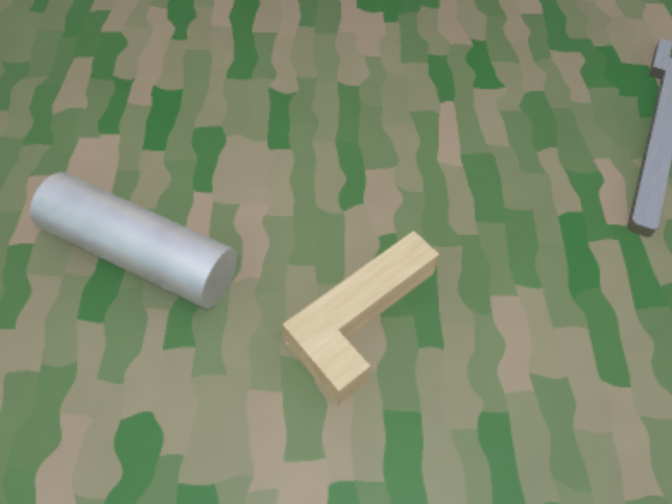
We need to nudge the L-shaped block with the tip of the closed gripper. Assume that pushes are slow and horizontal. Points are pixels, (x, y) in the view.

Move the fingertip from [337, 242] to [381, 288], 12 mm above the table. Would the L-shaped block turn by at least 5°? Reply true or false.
true
